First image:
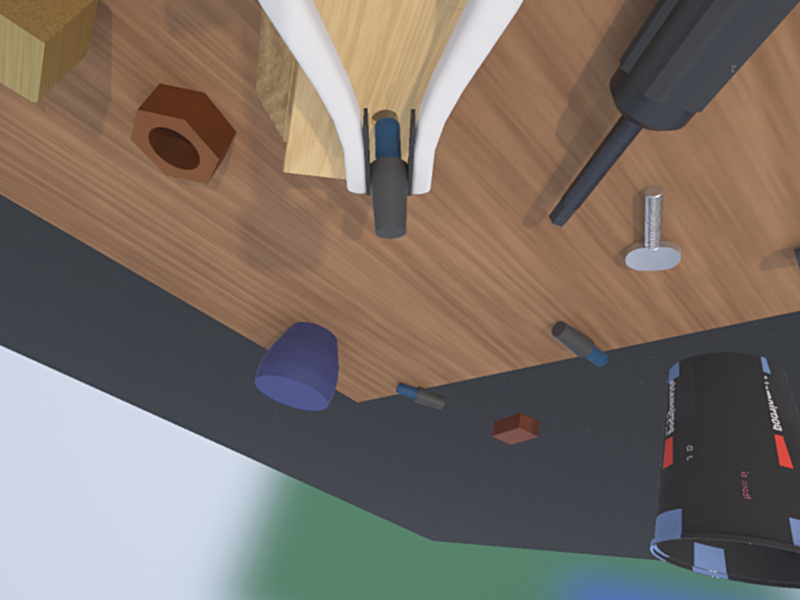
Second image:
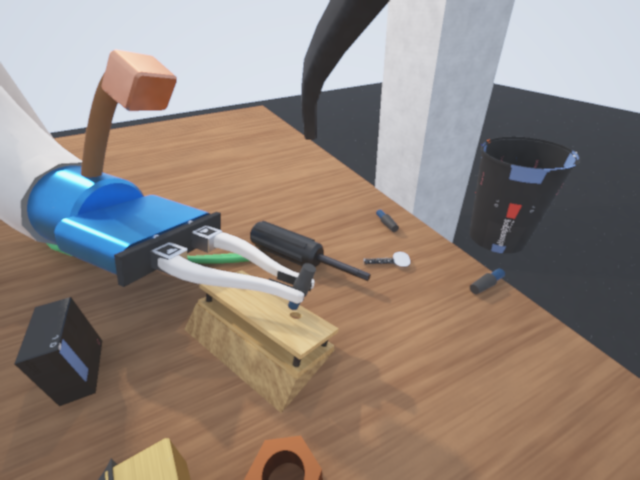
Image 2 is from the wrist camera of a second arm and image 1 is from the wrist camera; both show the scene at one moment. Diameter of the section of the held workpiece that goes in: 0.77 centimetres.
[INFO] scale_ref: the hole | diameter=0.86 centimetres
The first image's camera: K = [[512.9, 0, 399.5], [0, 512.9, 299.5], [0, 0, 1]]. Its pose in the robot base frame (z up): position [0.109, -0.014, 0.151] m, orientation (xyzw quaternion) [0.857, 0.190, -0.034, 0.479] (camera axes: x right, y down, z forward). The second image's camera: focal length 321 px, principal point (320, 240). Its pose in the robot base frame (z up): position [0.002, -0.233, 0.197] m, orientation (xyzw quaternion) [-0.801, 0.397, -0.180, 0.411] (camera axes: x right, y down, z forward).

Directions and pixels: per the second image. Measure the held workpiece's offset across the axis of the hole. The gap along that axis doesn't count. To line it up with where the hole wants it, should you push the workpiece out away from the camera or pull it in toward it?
Pull in
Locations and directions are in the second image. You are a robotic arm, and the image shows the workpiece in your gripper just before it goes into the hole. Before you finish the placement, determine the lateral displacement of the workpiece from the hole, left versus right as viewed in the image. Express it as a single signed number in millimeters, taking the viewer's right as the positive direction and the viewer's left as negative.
-3 mm
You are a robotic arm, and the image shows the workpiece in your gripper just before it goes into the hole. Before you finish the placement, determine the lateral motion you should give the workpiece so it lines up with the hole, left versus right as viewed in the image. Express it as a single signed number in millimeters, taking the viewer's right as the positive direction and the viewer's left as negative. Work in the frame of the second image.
+3 mm
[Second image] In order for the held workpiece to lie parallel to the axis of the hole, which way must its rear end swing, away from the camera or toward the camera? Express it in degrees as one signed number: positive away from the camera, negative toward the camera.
8
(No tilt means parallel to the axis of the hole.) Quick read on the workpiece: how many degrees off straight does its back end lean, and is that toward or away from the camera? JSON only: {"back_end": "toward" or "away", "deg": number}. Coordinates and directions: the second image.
{"back_end": "toward", "deg": 8}
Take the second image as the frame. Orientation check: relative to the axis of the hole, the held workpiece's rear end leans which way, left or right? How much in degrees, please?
10° right
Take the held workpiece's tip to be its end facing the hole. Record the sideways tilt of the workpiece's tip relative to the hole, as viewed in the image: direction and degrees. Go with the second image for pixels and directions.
Left, 10°
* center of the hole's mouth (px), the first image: (384, 120)
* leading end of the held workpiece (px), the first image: (387, 124)
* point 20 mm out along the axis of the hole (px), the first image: (391, 169)
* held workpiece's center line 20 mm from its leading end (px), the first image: (389, 185)
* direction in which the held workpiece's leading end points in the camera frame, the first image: [-0.04, -0.96, 0.26]
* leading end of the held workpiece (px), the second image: (292, 306)
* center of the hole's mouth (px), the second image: (295, 315)
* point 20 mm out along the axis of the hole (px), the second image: (300, 290)
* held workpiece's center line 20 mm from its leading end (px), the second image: (302, 284)
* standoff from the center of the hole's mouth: 6 mm
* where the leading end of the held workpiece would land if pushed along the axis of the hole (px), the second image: (291, 313)
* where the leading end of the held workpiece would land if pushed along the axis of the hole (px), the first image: (385, 111)
